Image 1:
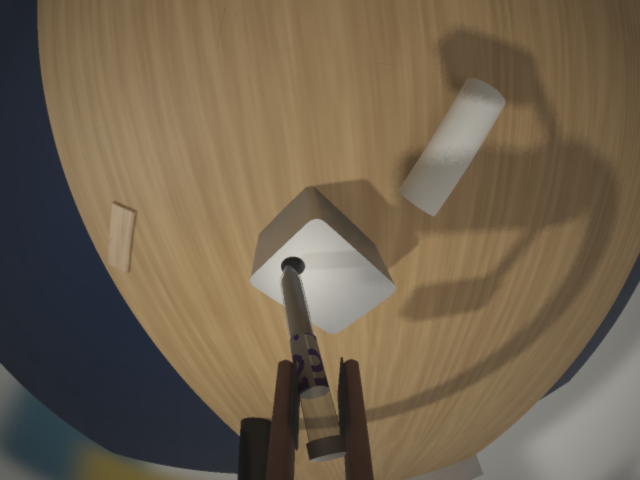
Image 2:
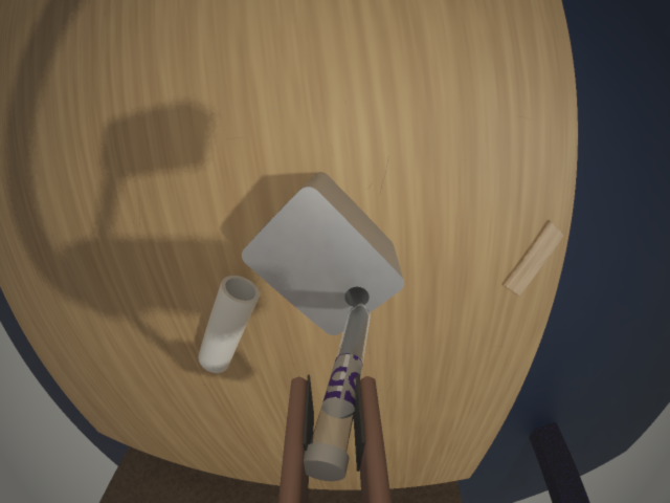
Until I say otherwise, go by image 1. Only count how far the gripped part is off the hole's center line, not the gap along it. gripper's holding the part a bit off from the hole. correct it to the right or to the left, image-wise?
to the right
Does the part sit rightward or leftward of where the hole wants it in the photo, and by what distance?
Leftward, 2 mm
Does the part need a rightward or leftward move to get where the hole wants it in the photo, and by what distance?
Rightward, 2 mm
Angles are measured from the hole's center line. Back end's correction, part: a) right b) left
b
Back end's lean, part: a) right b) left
a
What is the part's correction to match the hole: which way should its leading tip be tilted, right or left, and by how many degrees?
Right, 6.8 degrees
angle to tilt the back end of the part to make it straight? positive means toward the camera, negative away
+4.0°
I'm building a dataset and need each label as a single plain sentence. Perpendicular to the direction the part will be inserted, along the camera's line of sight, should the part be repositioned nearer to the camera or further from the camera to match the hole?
It should be repositioned further from the camera.
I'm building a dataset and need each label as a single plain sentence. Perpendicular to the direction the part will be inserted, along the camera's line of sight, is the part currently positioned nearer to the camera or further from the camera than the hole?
It is positioned nearer to the camera.
